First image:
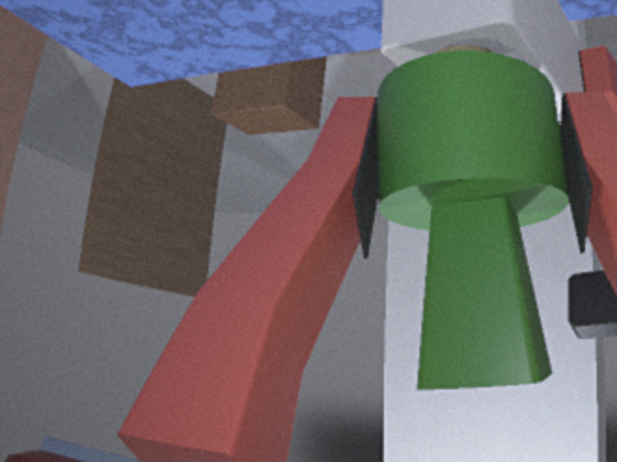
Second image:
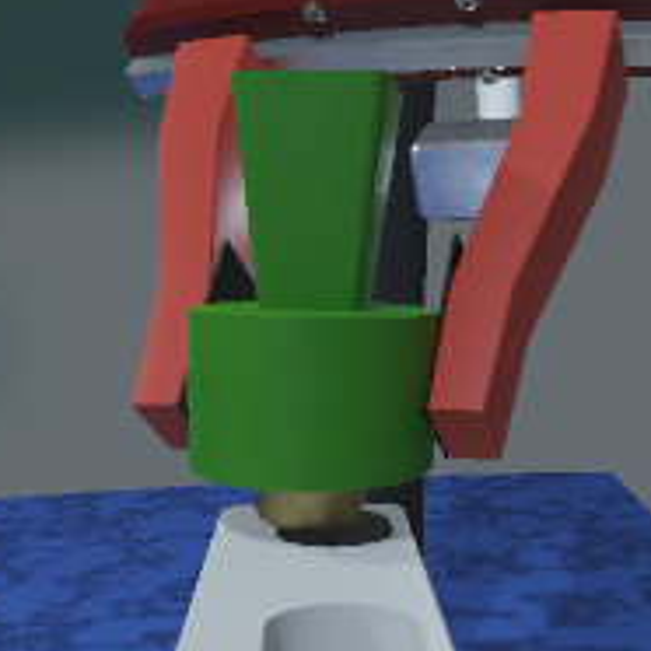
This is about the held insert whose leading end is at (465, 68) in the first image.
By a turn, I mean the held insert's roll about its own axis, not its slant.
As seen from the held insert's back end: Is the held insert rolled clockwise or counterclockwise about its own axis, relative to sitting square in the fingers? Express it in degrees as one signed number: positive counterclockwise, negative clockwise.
12
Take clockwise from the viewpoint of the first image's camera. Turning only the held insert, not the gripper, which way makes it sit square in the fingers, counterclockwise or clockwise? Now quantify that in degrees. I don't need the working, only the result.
clockwise, 12°
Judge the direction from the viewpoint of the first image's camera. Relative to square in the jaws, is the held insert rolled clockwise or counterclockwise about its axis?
counterclockwise
